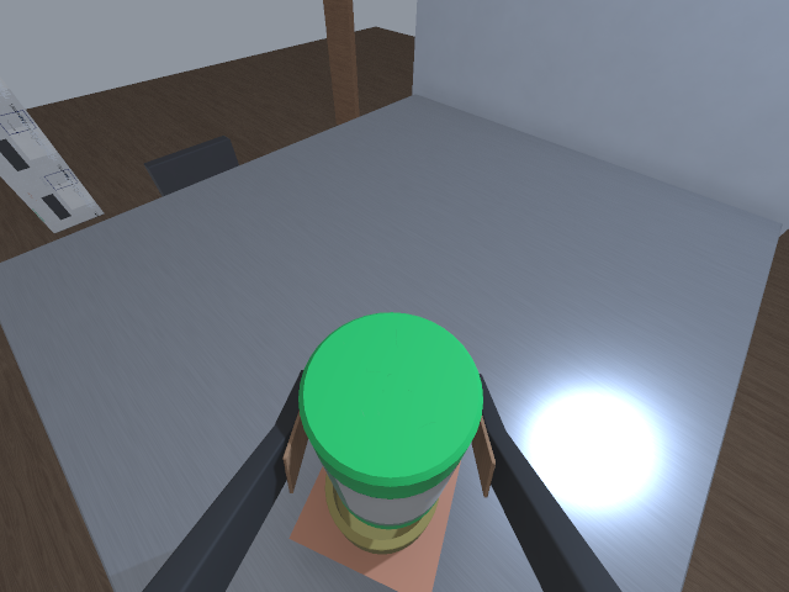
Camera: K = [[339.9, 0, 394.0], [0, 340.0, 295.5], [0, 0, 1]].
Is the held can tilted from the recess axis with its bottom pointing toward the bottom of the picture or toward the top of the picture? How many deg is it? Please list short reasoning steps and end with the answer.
Bottom at x=389, y=463
50 mm back along its center line: x=390, y=434
If it were straight, that would be at x=390, y=434
The difference has a component of 0.0 px toward the bottom of the picture
At about 2.15 px/mm, that's 0.0 / 2.15 = 0.0 mm
Its upper end leans asin(0.0 / 50) = 0° that way
Answer: 0°
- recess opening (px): x=382, y=478
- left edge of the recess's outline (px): x=332, y=478
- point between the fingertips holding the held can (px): x=391, y=387
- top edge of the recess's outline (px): x=383, y=428
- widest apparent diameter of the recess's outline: 112 px
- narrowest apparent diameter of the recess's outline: 100 px
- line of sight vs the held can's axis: 14°
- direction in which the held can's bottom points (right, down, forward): [-0.02, 0.65, 0.76]
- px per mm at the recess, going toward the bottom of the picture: 1.6

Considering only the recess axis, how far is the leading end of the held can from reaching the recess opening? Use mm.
Hard to tell when looking along the axis: roughly 35 to 62 mm. A side view would help.
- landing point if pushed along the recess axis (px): x=389, y=479
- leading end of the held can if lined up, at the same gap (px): x=382, y=462
